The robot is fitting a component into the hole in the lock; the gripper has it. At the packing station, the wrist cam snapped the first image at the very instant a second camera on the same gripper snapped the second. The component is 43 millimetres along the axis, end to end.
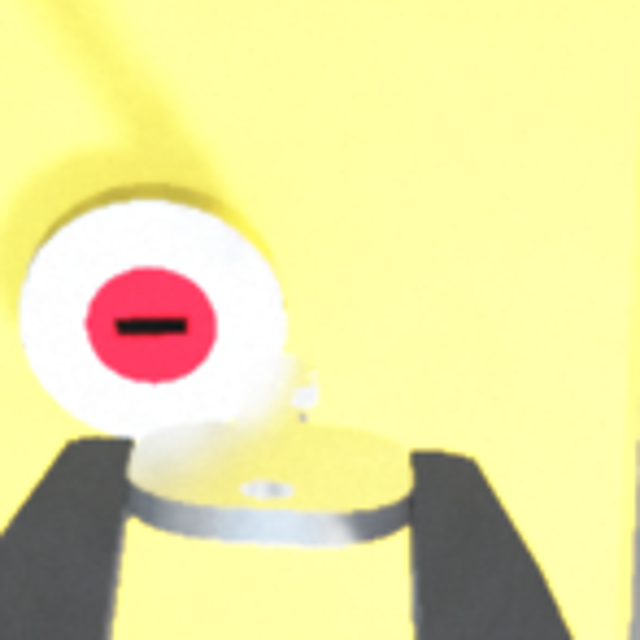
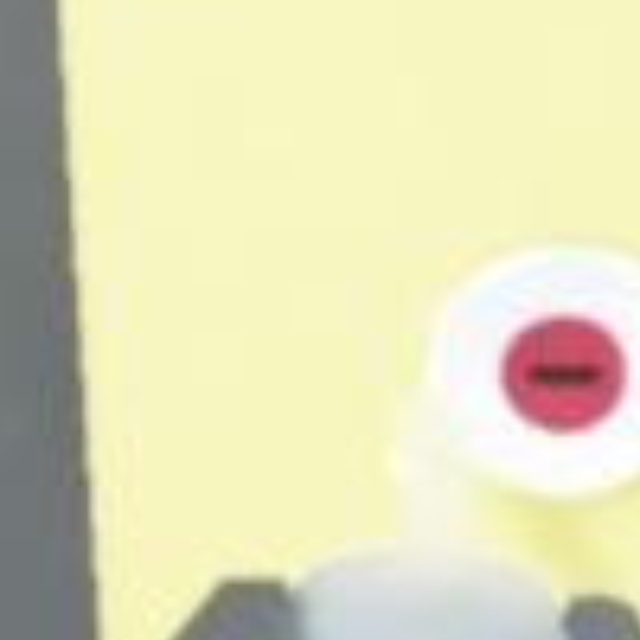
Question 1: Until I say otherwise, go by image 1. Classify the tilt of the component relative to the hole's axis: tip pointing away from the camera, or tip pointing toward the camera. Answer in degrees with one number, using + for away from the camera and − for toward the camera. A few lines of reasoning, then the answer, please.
If it were straight, the component would be seen about 28° from end-on
It's seen about 16° from end-on
Its rear end leans 28 - 16 = 12° toward the camera, so its tip points away from the camera
Final answer: 12
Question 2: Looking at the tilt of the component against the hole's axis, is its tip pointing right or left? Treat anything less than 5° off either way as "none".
none
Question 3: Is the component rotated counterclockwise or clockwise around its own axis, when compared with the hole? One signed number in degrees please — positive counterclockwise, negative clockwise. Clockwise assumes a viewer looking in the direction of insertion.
-4
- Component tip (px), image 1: x=283, y=364
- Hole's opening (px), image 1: x=151, y=326
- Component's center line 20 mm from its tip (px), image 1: x=275, y=431
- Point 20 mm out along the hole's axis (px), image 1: x=136, y=433
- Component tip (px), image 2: x=430, y=400
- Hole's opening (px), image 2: x=564, y=375
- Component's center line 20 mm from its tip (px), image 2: x=426, y=546
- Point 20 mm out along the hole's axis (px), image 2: x=572, y=469
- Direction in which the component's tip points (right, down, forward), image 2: [0.00, -0.47, 0.88]
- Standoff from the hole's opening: 7.0 mm
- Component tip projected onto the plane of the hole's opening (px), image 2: x=432, y=370
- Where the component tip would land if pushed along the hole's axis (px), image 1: x=284, y=329
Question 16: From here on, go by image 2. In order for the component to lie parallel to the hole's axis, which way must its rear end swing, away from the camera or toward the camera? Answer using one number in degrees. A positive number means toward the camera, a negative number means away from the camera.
12
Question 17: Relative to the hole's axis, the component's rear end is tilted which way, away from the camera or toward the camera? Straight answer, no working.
Away
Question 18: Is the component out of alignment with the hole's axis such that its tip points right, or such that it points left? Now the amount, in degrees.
0°
